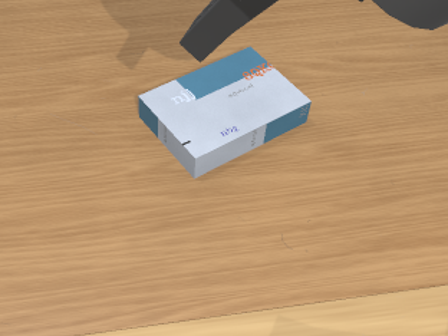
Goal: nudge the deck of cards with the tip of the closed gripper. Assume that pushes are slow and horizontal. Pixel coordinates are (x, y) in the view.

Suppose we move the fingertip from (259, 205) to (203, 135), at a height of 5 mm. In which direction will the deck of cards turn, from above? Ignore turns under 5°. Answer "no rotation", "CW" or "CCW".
CW
